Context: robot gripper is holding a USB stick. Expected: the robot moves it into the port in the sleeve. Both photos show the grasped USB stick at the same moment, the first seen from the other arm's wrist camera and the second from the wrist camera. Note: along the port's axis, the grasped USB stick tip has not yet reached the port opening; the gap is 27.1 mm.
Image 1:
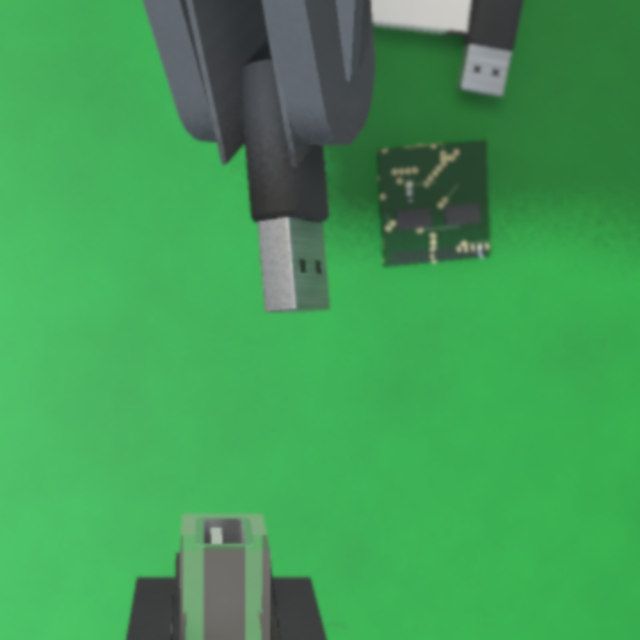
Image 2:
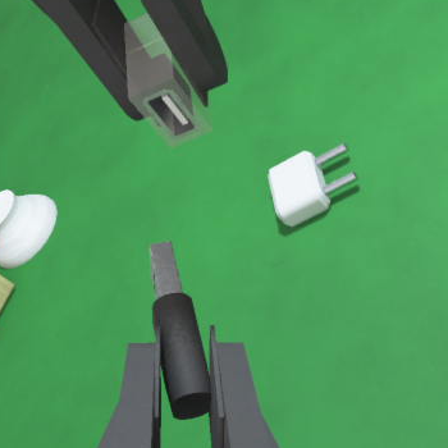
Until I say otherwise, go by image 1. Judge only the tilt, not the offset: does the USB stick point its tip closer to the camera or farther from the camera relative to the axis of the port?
closer

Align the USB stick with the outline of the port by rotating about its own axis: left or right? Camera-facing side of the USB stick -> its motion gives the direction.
right

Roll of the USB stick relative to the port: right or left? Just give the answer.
left

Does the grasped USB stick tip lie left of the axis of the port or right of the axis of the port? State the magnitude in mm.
right, 9.5 mm

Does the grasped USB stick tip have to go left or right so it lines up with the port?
left

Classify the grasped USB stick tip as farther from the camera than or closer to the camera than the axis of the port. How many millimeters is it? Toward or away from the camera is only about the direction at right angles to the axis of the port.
farther, 10.1 mm

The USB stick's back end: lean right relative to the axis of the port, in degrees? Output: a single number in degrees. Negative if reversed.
-5

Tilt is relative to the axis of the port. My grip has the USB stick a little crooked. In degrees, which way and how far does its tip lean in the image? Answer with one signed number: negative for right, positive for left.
-5°
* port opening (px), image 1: (223, 531)
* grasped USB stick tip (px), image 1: (298, 311)
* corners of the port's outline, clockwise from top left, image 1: (203, 519), (242, 519), (245, 544), (203, 544)
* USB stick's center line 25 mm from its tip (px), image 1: (282, 123)
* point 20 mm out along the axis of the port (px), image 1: (224, 372)
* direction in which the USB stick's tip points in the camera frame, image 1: [0.08, 1.00, -0.01]
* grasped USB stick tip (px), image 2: (160, 257)
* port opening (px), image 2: (171, 115)
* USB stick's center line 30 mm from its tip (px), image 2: (190, 396)
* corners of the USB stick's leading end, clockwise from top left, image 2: (148, 243), (171, 240), (171, 270), (150, 274)
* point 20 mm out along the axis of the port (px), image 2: (179, 188)
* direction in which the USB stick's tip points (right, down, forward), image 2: [-0.20, -0.81, 0.56]
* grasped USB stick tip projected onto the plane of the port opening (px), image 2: (152, 157)
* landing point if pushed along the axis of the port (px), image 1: (297, 513)

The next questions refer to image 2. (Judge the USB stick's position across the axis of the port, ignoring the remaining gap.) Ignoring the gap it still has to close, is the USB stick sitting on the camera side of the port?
No

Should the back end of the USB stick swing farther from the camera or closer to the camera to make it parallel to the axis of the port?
closer

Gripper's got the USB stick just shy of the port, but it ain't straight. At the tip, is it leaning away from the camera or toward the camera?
Toward
